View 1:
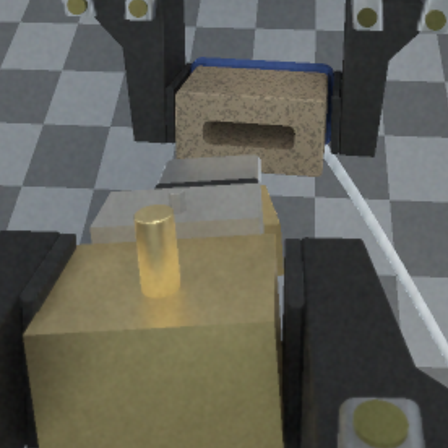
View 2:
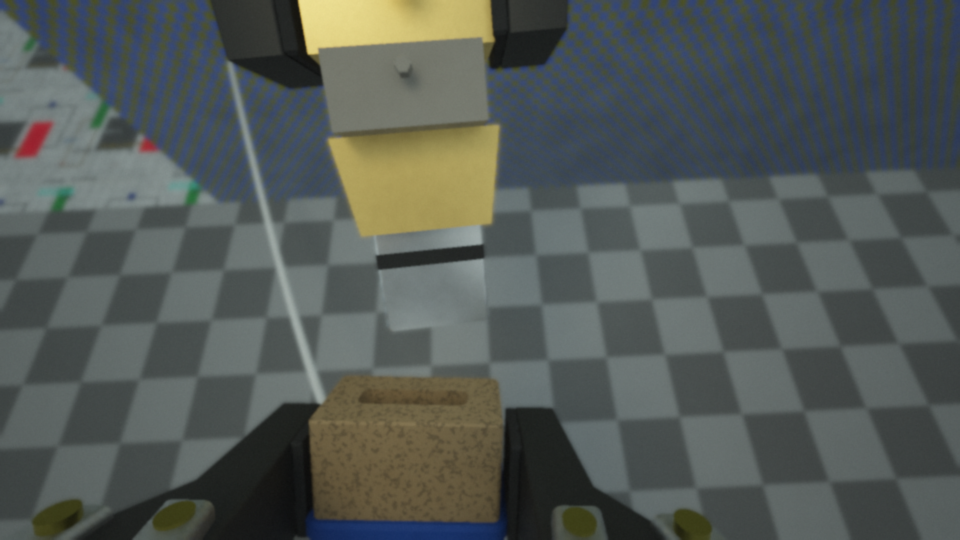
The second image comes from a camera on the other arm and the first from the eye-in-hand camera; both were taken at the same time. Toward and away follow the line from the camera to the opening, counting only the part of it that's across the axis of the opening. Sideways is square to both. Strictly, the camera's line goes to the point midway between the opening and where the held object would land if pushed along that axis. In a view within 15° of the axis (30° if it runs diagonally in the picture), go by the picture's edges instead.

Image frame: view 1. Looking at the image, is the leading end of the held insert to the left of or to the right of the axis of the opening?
left
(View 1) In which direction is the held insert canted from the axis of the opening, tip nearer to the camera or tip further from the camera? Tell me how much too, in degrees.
6° further
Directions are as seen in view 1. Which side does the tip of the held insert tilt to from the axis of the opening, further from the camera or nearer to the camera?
further
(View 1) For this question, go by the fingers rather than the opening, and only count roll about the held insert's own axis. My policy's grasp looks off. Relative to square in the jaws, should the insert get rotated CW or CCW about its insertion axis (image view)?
CW
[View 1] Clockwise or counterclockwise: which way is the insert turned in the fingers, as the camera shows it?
counterclockwise
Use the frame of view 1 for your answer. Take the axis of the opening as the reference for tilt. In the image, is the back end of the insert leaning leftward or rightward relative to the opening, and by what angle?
Rightward, 5°
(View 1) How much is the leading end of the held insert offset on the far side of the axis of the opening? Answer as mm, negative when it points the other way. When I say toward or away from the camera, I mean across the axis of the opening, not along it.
2.1
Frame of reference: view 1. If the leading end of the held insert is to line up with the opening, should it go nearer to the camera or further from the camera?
nearer
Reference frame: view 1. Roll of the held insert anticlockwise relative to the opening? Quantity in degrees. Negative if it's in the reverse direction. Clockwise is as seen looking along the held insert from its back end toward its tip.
5
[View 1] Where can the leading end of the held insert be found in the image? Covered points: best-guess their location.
[213, 165]
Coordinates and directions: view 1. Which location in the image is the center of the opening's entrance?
[248, 135]
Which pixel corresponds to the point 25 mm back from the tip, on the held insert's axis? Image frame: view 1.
[199, 222]
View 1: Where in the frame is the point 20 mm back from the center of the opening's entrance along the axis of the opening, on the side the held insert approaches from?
[233, 175]
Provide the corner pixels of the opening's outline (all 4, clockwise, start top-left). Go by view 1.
[202, 120], [295, 126], [294, 150], [203, 143]
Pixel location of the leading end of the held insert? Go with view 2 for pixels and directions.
[439, 322]
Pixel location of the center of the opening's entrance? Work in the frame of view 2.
[414, 396]
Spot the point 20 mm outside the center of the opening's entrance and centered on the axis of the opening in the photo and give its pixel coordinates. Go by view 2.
[413, 302]
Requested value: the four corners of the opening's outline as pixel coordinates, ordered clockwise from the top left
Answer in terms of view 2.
[364, 388], [468, 391], [467, 405], [355, 403]
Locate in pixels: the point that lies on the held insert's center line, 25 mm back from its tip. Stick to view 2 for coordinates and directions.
[423, 195]
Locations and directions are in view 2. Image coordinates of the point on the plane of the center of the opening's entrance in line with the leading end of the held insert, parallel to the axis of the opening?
[438, 396]
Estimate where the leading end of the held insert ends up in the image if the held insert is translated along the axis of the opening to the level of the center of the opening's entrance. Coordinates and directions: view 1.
[227, 135]
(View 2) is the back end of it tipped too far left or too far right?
left
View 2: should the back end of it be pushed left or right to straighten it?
right
